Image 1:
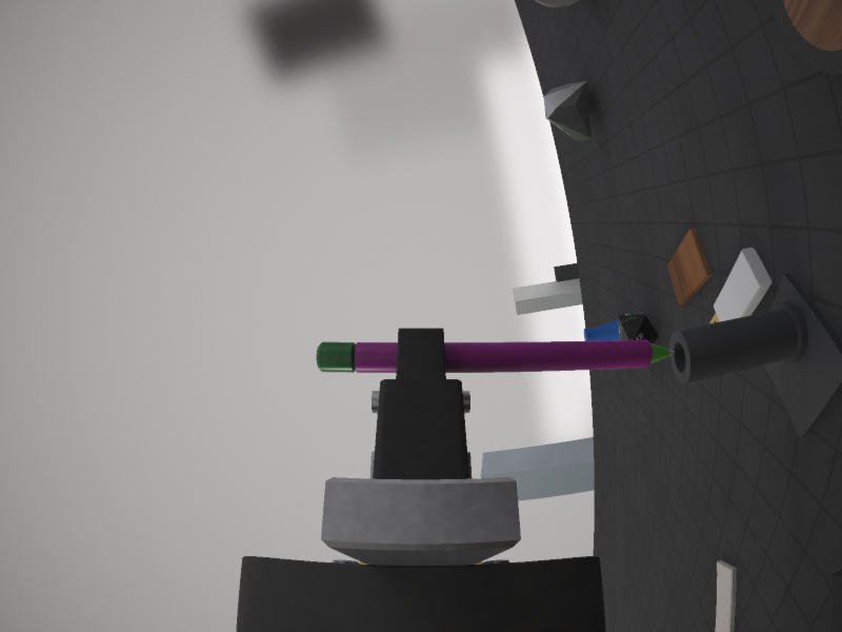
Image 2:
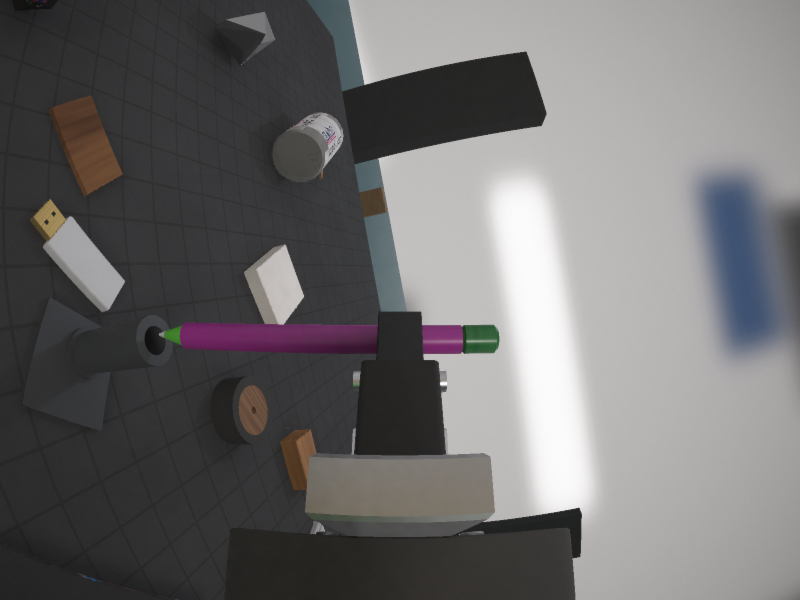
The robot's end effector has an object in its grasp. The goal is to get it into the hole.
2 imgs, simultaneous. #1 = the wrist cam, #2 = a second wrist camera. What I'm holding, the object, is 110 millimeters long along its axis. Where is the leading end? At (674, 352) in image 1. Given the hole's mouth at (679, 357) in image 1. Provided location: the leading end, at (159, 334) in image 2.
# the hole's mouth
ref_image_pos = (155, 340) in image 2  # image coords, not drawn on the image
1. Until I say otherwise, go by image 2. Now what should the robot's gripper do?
Tilt the object's tail end 10° toward the top of the picture and 12° toward the viewer, pivoting on its leading end. Shift the object 2 mm toward the bottom of the picture and 1 mm toward the viewer. Then guide it straight in.
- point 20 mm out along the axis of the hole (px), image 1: (623, 368)
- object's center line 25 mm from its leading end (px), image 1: (607, 354)
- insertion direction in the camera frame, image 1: [0.96, -0.16, -0.22]
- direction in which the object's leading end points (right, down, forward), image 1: [1.00, 0.00, 0.00]
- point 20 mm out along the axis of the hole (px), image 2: (195, 333)
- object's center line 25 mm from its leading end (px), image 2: (222, 336)
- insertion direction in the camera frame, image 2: [-0.96, 0.17, 0.21]
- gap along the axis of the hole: 1 mm
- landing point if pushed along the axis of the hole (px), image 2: (157, 335)
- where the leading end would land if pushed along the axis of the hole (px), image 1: (677, 351)
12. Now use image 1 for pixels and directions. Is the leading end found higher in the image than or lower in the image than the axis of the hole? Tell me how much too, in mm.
2 mm higher
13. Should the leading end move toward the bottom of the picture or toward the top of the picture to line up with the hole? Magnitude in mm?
2 mm down
